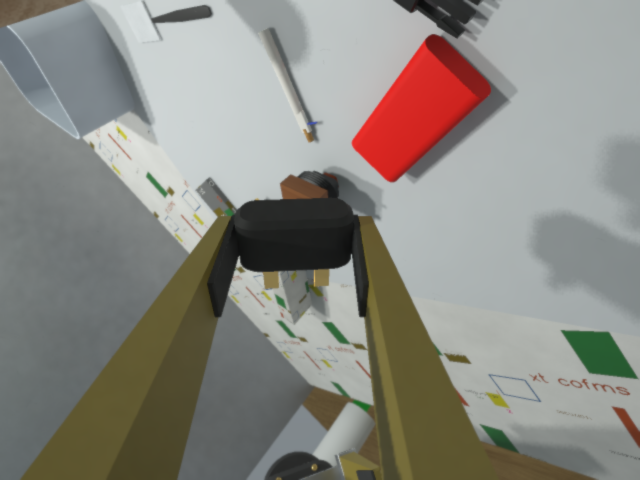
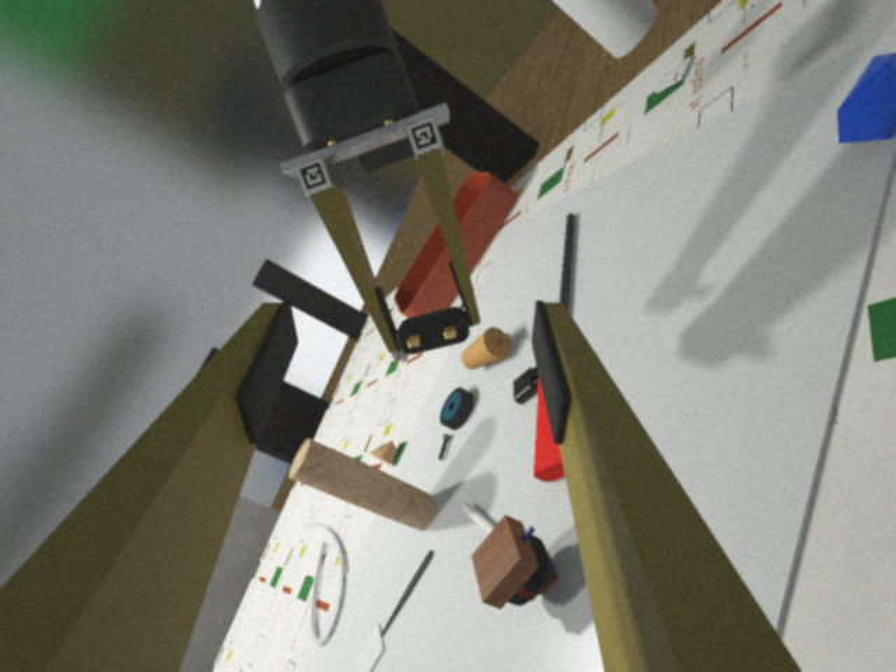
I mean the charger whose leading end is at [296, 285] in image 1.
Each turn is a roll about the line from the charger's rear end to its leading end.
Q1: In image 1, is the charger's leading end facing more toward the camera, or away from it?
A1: away
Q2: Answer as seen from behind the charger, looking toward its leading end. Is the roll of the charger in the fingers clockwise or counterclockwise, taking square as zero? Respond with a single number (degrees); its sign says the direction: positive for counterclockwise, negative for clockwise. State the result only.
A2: 5
